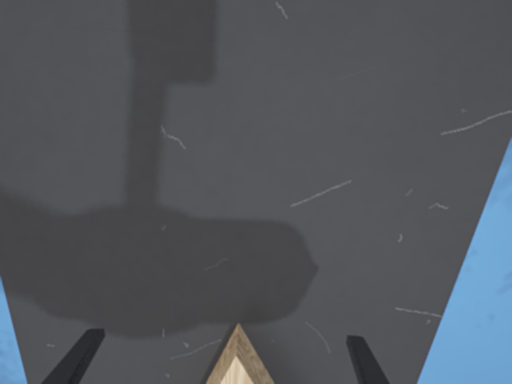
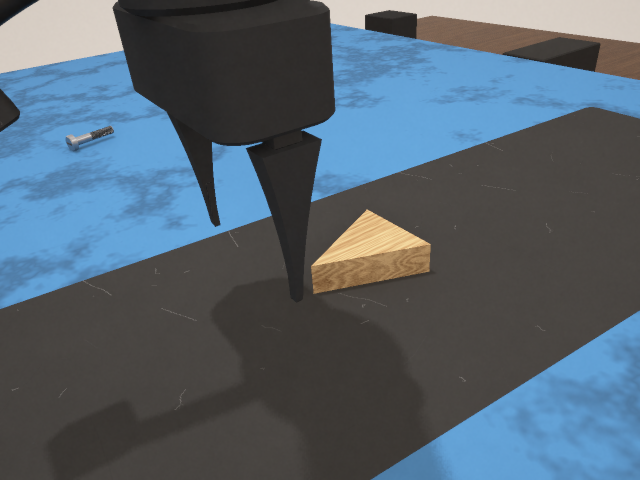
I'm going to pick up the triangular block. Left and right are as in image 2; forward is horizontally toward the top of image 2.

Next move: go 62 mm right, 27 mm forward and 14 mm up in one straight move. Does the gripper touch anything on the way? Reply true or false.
false
